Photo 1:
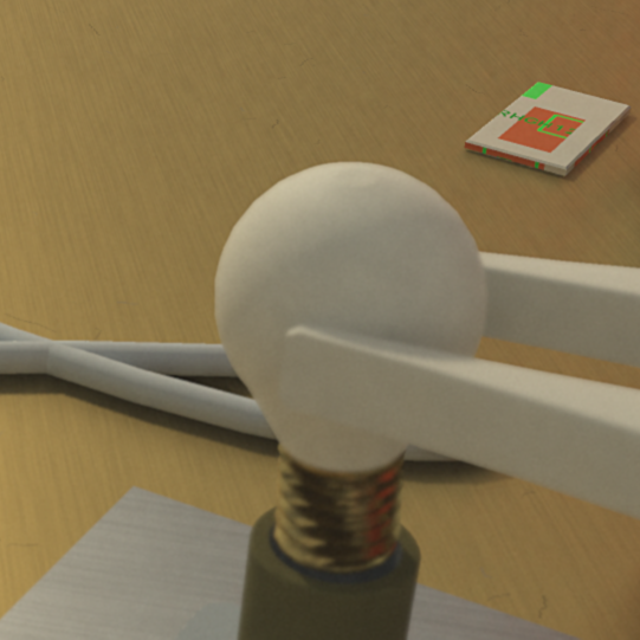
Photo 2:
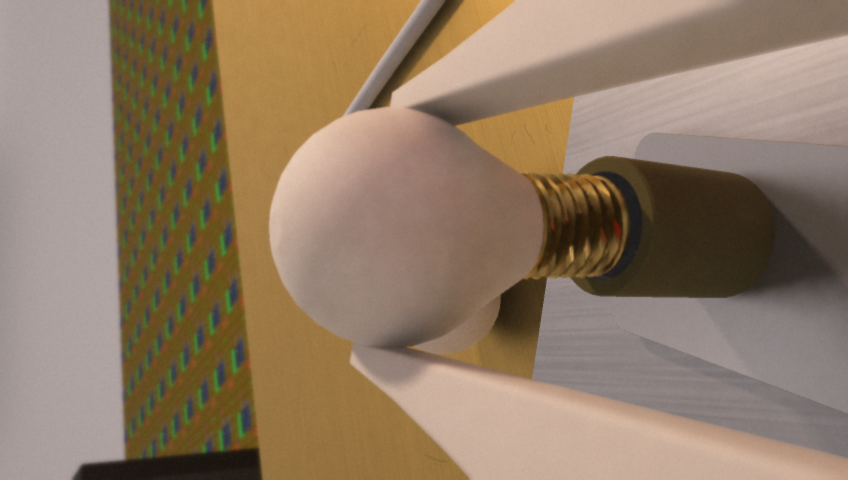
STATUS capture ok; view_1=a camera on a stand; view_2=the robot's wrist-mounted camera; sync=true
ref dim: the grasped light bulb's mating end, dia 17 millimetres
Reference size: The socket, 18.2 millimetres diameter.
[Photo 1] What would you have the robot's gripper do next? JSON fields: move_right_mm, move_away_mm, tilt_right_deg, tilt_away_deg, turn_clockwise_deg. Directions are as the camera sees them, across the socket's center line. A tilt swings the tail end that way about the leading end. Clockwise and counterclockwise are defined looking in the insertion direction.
{"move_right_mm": -0.1, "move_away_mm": 0.0, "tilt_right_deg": 4, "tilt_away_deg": 3, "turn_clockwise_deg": 0}
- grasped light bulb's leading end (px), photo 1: (336, 538)
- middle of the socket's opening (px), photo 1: (335, 543)
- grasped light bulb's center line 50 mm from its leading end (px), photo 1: (355, 209)
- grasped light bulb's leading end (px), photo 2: (597, 225)
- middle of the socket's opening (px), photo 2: (601, 226)
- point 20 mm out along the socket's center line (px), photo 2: (503, 218)
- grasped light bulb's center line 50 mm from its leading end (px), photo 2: (306, 228)
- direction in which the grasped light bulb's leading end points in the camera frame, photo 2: [0.89, -0.02, 0.46]
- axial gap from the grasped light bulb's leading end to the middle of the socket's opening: 0.9 mm
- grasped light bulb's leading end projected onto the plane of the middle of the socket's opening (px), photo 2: (601, 225)
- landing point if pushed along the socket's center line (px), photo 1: (335, 543)
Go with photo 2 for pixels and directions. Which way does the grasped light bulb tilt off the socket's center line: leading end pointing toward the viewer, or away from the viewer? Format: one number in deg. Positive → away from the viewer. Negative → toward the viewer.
-3
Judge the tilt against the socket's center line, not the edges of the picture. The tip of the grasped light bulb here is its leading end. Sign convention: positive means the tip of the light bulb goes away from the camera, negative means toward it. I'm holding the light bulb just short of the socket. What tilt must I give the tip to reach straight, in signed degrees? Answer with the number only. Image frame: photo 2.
3
